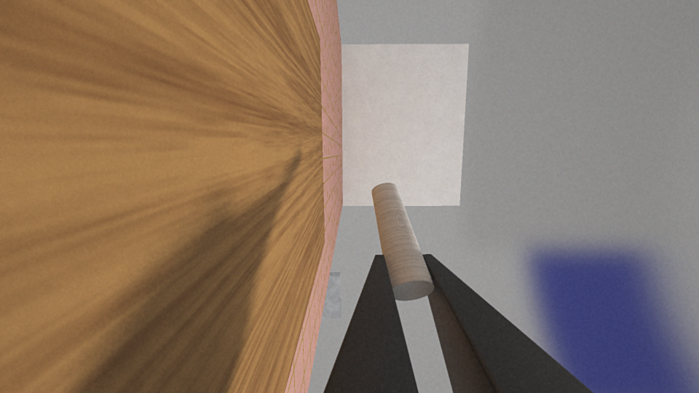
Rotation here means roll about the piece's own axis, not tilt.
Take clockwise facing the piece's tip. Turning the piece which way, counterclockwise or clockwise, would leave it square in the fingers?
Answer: counterclockwise
